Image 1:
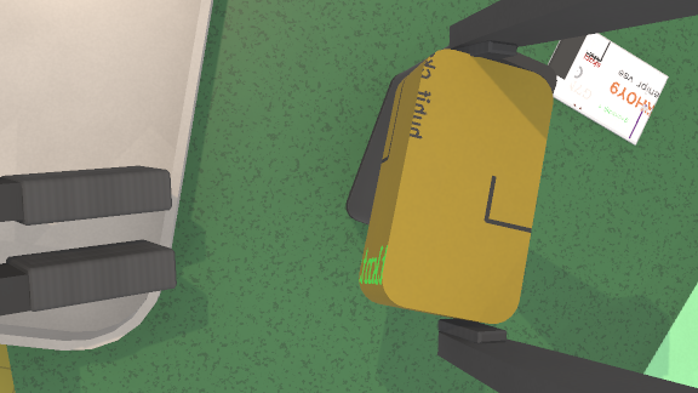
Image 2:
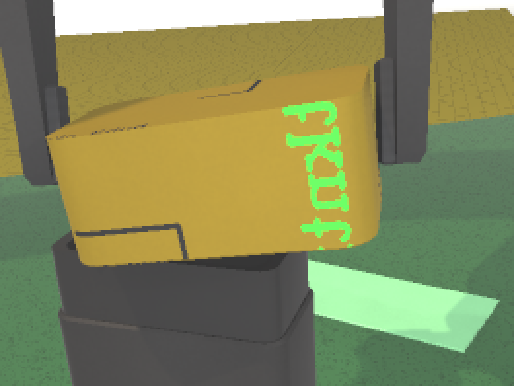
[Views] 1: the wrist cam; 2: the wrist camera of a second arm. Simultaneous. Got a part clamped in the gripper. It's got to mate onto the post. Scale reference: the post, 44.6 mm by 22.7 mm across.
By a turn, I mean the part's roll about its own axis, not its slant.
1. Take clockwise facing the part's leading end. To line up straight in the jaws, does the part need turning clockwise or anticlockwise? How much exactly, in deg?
11° clockwise
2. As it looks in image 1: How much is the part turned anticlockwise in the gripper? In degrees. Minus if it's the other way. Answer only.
-11
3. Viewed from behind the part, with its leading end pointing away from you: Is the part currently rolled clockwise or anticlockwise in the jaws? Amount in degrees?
11° clockwise
